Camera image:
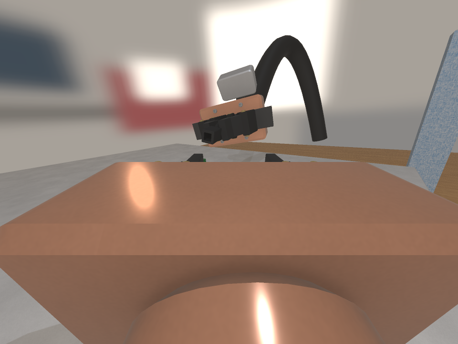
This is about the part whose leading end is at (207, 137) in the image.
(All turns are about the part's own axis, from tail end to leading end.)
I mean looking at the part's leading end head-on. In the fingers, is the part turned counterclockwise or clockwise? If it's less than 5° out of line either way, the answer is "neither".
clockwise
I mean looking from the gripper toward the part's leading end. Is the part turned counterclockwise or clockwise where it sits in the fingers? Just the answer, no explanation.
counterclockwise
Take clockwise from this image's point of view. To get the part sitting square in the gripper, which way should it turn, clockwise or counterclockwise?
counterclockwise
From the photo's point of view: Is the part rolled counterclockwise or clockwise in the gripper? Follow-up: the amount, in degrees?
22° clockwise
